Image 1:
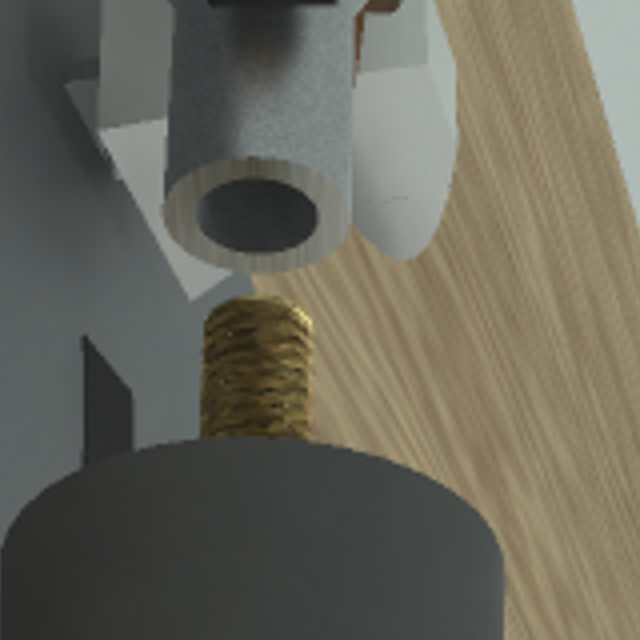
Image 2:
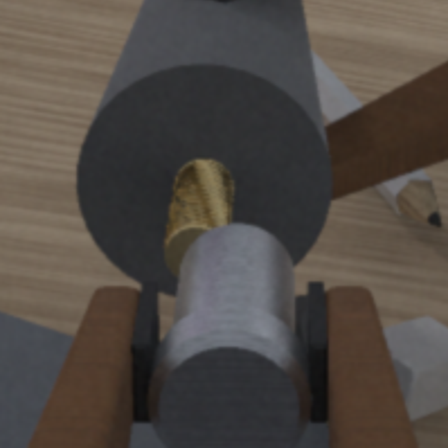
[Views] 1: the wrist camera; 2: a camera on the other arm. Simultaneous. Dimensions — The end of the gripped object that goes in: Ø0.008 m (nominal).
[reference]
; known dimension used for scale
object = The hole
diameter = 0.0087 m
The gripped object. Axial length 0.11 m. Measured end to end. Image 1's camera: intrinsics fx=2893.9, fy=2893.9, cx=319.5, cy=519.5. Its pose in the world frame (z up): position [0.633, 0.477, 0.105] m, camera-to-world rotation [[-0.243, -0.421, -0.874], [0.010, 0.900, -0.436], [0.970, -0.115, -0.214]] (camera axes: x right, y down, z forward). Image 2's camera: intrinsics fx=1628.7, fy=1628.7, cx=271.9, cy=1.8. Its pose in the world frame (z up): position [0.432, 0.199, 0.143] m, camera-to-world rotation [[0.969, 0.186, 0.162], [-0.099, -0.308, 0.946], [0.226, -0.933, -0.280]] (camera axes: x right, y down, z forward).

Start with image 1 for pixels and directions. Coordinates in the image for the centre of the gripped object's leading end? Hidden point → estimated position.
(258, 324)

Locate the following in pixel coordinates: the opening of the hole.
(257, 216)

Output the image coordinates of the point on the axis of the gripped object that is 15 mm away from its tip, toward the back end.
(254, 503)

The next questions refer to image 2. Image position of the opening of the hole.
(237, 276)

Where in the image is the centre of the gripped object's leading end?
(196, 254)

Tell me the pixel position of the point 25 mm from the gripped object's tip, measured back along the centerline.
(205, 172)

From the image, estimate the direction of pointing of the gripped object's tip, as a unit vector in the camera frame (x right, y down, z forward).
[-0.01, 0.29, -0.96]

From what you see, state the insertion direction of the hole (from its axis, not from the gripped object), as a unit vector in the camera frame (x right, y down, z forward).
[-0.01, 0.28, -0.96]

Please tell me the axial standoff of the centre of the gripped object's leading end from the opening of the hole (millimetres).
5.7 mm

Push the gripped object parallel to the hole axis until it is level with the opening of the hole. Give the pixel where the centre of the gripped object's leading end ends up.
(193, 275)

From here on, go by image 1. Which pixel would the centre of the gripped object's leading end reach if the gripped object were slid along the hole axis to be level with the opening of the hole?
(261, 260)

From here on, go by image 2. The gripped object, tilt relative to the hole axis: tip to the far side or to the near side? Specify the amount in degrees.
far side, 1°

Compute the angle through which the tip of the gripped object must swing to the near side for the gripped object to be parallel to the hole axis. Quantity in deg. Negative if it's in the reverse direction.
+1

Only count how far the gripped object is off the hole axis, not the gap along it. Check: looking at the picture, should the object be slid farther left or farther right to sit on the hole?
Farther right

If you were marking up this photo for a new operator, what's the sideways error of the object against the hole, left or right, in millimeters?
Left, 5.1 mm

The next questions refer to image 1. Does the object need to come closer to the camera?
Yes.

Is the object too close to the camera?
No.
